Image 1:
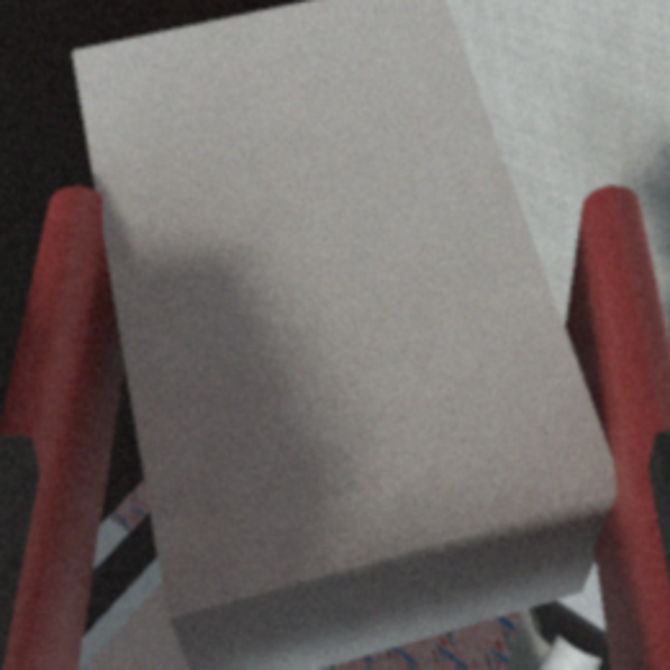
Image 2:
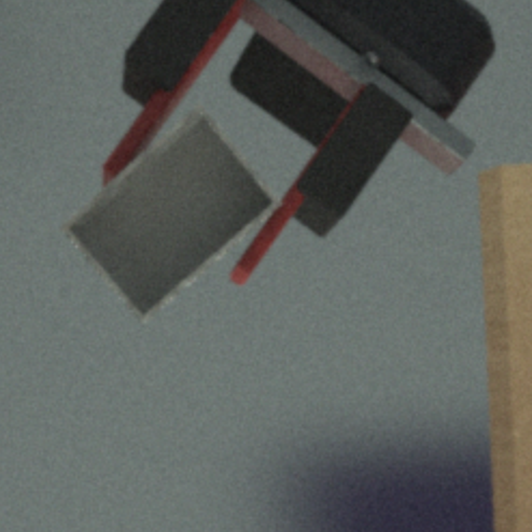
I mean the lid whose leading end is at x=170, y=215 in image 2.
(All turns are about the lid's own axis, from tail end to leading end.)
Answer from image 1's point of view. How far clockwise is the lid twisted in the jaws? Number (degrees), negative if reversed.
-14.2

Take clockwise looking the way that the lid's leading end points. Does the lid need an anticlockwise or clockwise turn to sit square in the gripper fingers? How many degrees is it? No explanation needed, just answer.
clockwise, 14.2°
